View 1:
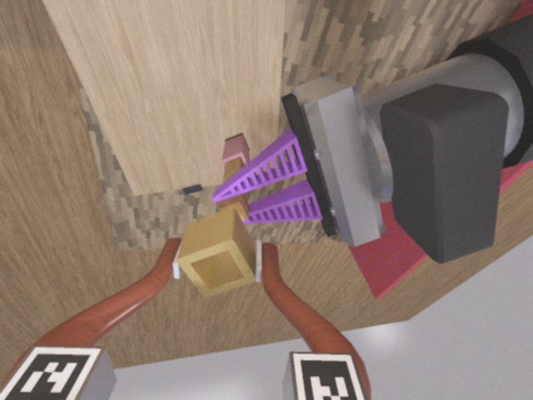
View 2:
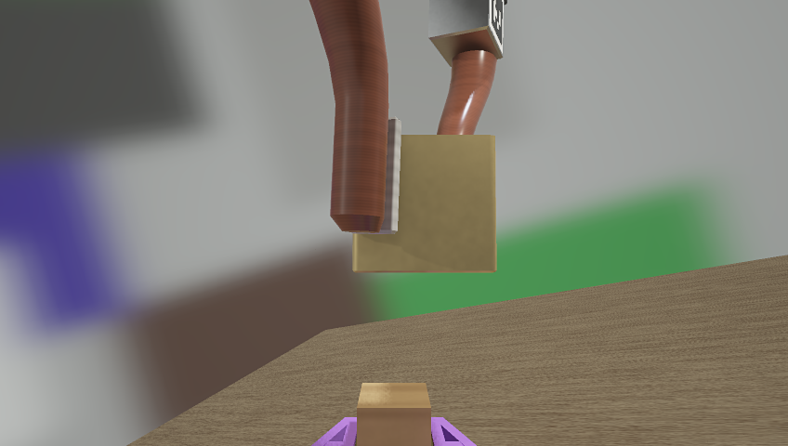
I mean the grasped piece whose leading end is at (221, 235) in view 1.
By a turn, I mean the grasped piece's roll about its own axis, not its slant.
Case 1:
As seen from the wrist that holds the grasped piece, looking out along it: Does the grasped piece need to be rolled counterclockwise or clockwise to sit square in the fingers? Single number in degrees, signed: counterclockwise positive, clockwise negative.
-26
